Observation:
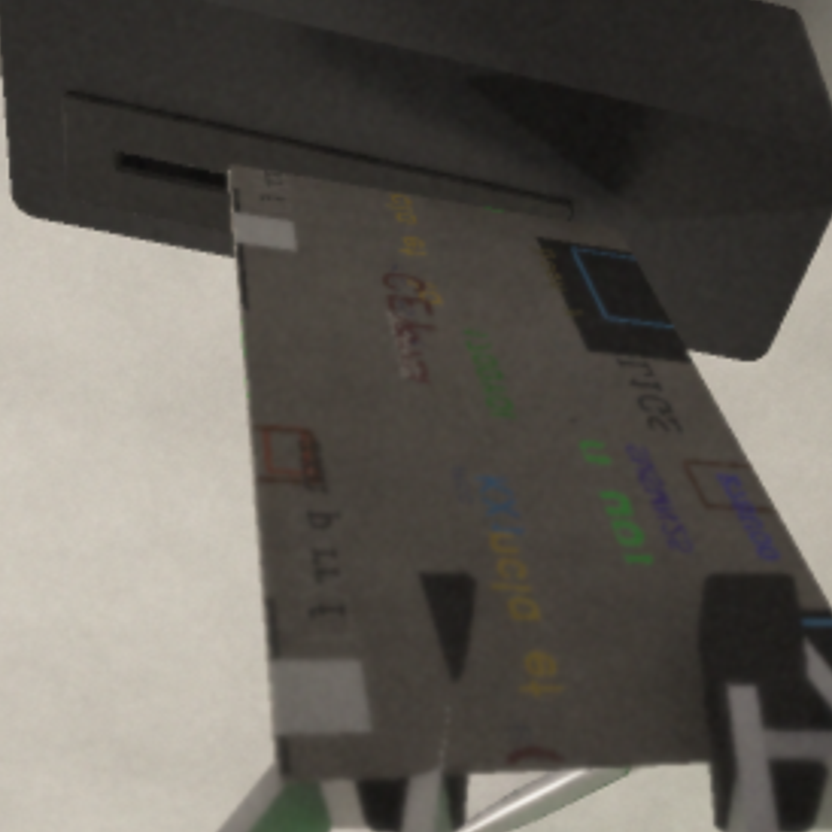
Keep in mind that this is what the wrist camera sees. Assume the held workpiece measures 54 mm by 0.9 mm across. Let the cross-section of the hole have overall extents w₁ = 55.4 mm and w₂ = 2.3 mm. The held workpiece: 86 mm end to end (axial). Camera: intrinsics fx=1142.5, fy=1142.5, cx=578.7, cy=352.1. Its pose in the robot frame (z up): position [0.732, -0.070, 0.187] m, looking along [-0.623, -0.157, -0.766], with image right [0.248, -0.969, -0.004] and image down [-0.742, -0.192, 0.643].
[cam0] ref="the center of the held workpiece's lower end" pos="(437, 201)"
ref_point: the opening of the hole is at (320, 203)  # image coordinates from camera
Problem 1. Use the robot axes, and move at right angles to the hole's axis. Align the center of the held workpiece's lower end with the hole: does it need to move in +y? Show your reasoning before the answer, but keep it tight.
Move right ≈ -15.2 mm, along [-0.07, -1.00, 0.00]
Move away from the camera ≈ 10.8 mm, along [-1.00, 0.07, 0.00]
y: -15.2 × -1.0 + 10.8 × 0.07 = 16.0 mm
So: Yes
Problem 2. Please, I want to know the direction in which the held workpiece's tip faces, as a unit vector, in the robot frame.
[-0.09, 0.26, -0.96]
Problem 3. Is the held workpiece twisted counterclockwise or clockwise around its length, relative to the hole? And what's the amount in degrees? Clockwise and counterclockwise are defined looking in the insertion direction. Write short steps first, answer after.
Across its tip, its midline runs from (240, 168) to (609, 230)
Matched to the hole, that would run from (237, 186) to (614, 215)
So it's rolled about 6° clockwise
So: 6 degrees clockwise
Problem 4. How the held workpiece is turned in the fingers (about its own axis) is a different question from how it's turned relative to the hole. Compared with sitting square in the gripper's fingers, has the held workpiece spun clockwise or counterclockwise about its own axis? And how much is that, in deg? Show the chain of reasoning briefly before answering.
Across its tip, its midline runs from (240, 168) to (609, 230)
Square in the fingers, that would run from (240, 230) to (620, 175)
So it's rolled about 20° clockwise
So: 20 degrees clockwise
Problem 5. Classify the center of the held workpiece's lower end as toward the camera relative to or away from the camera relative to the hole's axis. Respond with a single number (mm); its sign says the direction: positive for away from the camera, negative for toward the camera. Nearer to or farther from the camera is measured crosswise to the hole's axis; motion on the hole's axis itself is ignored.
-10.8
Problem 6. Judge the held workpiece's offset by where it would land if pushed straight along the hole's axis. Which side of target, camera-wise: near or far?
Near.
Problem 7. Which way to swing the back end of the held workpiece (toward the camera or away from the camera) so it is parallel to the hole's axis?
Away
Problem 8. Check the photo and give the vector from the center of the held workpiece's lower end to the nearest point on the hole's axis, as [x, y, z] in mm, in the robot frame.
[-9.7, 15.9, 0.0]
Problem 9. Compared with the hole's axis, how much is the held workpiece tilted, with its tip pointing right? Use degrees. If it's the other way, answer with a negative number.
-15
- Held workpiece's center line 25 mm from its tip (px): (474, 309)
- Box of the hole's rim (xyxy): [120, 154, 512, 250]
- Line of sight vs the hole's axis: 35 degrees
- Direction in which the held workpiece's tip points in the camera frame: [-0.27, -0.60, 0.75]
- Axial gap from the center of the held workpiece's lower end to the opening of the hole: 8.0 mm
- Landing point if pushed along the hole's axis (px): (443, 170)
